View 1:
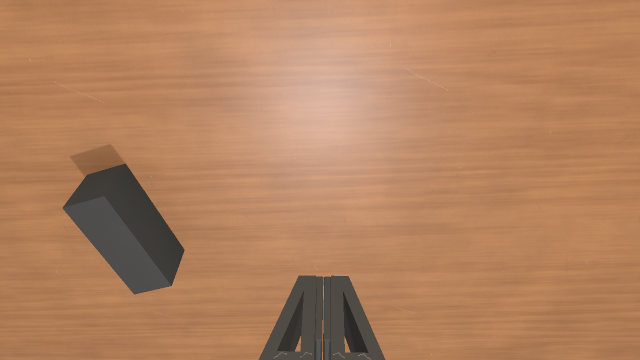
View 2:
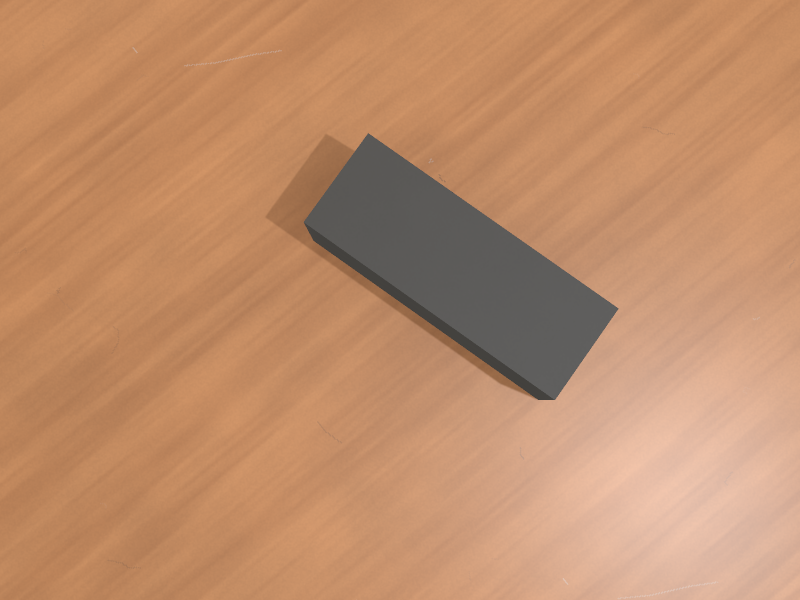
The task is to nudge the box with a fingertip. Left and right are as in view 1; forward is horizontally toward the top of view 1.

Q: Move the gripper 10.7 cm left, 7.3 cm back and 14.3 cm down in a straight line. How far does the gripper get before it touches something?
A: All the way
